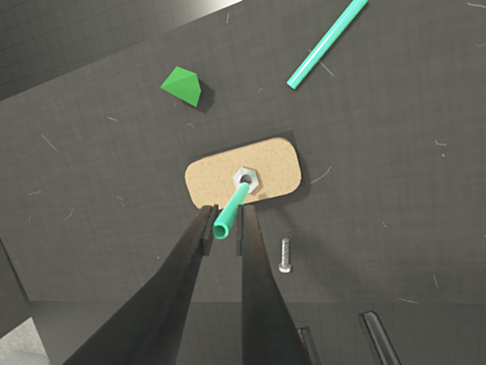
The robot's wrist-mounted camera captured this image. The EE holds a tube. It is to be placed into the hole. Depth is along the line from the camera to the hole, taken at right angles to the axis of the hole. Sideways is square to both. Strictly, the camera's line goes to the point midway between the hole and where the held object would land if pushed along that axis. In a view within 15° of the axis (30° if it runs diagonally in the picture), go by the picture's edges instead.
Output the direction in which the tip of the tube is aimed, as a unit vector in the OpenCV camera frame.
[0.16, -0.23, 0.96]

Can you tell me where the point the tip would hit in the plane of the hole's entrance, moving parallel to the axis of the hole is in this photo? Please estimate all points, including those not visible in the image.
[248, 182]

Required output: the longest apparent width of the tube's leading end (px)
11 px

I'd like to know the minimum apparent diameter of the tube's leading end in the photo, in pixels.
10 px

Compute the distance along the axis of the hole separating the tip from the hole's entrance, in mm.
15 mm

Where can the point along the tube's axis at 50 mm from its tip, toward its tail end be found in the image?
[226, 219]

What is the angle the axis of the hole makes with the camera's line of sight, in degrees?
16 degrees

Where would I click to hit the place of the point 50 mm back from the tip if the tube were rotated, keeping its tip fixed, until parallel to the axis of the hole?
[226, 219]

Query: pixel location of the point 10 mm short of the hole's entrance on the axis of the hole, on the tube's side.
[243, 184]

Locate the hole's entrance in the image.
[245, 180]

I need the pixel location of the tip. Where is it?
[244, 187]

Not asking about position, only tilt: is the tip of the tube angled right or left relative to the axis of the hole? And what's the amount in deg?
0 degrees
